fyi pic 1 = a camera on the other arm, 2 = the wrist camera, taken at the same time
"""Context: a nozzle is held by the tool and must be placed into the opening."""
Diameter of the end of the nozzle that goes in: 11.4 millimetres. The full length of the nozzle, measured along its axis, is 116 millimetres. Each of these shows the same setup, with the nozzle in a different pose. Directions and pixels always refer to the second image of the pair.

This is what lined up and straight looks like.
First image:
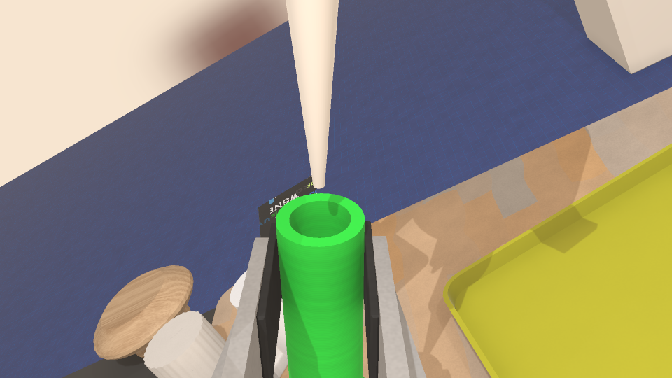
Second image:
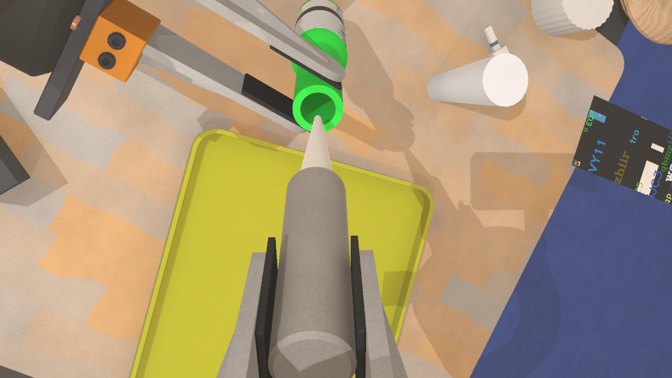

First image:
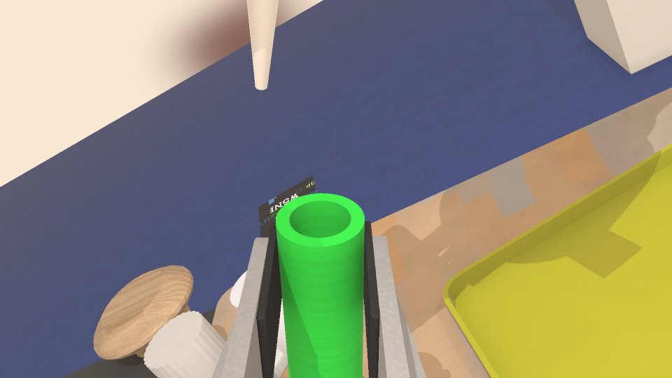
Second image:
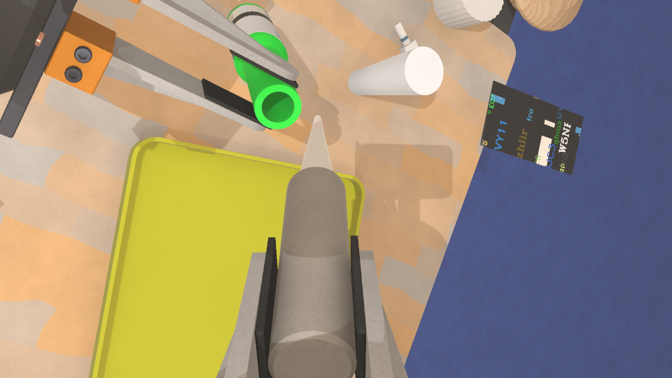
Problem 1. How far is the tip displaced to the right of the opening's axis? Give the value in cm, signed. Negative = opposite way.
1.2
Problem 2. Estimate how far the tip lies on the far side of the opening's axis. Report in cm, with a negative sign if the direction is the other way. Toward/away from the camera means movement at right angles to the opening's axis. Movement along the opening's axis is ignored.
-0.2
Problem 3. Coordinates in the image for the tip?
(317, 118)
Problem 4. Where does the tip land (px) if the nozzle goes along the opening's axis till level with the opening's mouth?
(304, 91)
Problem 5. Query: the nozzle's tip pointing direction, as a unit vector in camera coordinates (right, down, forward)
[-0.02, -0.49, 0.87]

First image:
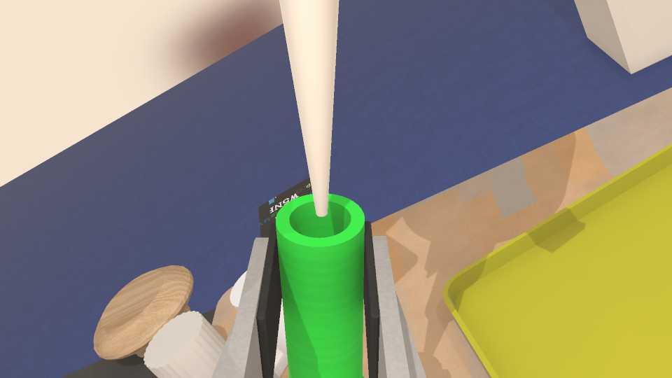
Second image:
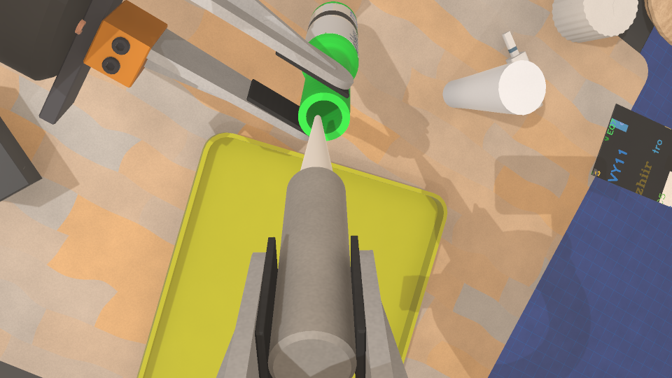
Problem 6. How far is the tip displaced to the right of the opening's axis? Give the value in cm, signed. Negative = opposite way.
-0.2
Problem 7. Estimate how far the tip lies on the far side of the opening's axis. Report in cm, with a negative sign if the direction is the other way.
-0.1
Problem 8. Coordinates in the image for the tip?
(317, 118)
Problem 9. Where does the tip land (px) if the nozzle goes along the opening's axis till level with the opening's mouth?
(318, 115)
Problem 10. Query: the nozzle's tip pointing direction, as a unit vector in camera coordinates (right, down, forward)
[-0.02, -0.49, 0.87]

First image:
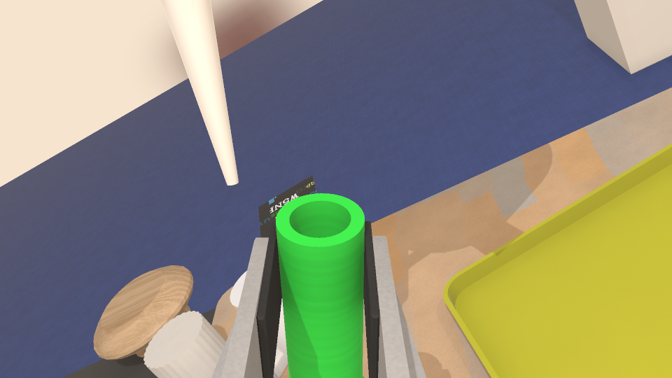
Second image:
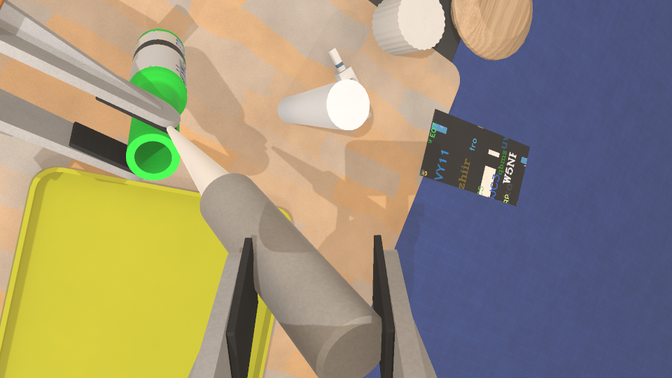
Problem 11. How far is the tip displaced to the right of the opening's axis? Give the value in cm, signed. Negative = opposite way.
0.5
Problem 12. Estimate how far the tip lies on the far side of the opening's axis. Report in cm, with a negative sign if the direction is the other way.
-1.6
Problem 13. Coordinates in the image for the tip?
(169, 129)
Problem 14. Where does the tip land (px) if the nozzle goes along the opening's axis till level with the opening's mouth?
(170, 116)
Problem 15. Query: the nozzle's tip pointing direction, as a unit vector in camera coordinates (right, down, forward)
[-0.50, -0.43, 0.75]

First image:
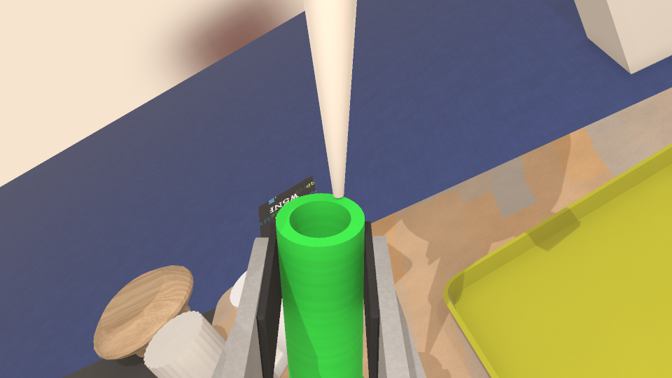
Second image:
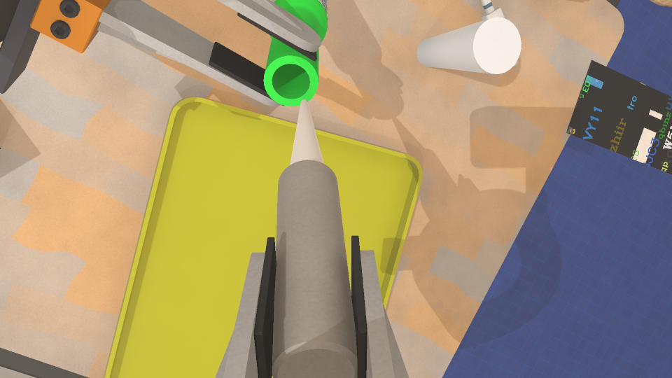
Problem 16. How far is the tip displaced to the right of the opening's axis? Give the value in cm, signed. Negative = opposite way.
0.5
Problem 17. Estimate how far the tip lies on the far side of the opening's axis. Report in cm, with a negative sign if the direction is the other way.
0.7
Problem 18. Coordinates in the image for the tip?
(304, 102)
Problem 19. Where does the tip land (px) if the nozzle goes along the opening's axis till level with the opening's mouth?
(304, 101)
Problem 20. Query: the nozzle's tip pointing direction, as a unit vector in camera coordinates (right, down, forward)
[-0.06, -0.54, 0.84]
